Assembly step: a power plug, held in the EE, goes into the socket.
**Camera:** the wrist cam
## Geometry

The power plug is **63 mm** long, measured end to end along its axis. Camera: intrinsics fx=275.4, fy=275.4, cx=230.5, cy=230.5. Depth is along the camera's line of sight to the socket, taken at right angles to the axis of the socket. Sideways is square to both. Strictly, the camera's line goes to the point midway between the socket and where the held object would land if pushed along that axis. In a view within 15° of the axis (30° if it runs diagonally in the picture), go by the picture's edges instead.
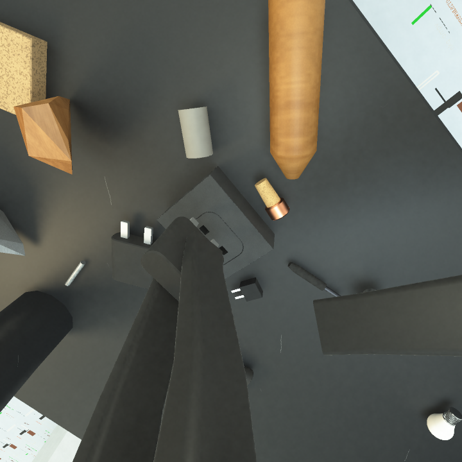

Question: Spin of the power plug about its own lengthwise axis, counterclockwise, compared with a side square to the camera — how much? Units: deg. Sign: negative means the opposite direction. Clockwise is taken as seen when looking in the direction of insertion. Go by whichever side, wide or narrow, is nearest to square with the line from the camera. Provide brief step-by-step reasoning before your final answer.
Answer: Across its tip, its midline runs from (191, 218) to (217, 245)
Square to the camera, that would run from (187, 222) to (221, 241)
So it's rolled about 20° clockwise
=> -20
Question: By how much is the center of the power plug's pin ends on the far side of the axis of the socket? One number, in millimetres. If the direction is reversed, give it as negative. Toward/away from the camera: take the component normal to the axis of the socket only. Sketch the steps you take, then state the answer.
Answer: Tip at (204, 232), socket at (213, 240)
Gap along the axis ≈ 7.2 mm
Pushed straight in, it lands at (206, 227)
Its miss has a component of 7.9 px towards the camera
Scale that way ≈ 1.12 px/mm
Offset = 7.9 / 1.12 = 7.1 mm
=> -7.1
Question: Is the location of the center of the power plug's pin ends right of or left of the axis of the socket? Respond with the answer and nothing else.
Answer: Left
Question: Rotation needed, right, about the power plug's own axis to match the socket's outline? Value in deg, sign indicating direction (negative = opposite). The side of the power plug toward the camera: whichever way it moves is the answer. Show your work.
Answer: Across its tip, its midline runs from (191, 218) to (217, 245)
Matched to the socket, that would run from (191, 217) to (217, 245)
So it's rolled about 1° left
=> 1
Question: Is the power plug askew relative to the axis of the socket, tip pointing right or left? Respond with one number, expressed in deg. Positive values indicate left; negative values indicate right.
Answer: 0
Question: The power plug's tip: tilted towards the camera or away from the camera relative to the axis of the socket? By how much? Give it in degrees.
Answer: 0°
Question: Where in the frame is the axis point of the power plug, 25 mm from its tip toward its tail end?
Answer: (194, 248)
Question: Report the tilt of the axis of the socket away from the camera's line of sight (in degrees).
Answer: 31
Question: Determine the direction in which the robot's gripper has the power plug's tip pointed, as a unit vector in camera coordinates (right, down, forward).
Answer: [0.17, -0.44, 0.88]
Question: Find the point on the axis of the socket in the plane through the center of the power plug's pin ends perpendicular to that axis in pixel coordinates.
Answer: (211, 244)
